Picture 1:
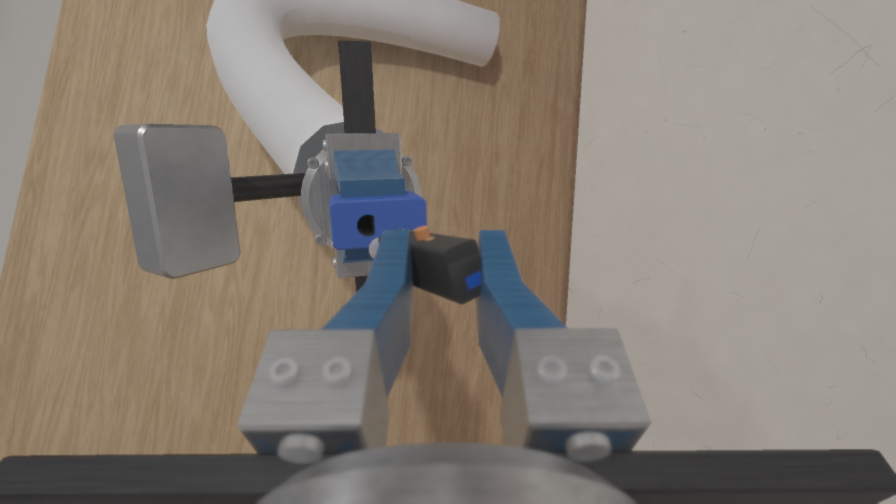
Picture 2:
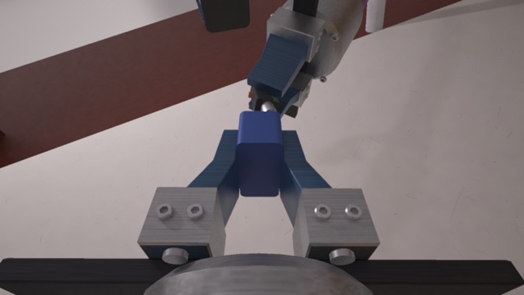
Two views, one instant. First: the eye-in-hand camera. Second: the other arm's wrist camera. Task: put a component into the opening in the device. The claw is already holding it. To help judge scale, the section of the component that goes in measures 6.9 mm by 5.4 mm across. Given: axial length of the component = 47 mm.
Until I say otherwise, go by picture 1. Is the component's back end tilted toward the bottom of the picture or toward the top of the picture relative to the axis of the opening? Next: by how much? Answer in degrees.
Up, 6°
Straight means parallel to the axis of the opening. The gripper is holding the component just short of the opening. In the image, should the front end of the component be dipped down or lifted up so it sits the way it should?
up
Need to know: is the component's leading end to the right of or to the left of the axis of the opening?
Right
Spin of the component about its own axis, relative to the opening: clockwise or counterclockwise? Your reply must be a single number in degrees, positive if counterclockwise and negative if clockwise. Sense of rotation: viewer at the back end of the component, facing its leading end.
+13
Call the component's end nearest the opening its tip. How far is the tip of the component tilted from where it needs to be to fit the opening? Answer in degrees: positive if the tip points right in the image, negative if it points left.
-17°
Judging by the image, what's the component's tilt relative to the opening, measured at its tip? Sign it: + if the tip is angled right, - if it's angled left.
-17°
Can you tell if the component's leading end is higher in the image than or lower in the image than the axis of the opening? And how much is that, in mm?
Lower, 4.5 mm
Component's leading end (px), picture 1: (379, 248)
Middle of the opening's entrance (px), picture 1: (368, 225)
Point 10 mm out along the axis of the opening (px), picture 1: (370, 231)
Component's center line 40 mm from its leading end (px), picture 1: (450, 267)
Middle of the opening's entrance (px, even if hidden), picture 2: (260, 132)
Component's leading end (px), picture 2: (270, 116)
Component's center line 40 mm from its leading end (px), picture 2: (261, 93)
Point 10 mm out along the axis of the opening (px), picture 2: (260, 118)
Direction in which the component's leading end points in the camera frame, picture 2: [0.11, 0.46, -0.88]
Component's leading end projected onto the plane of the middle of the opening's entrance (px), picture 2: (271, 136)
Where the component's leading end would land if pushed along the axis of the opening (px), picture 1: (374, 238)
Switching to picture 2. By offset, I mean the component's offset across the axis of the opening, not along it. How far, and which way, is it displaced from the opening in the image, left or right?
4.5 mm right
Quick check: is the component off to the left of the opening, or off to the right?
It's off to the right.
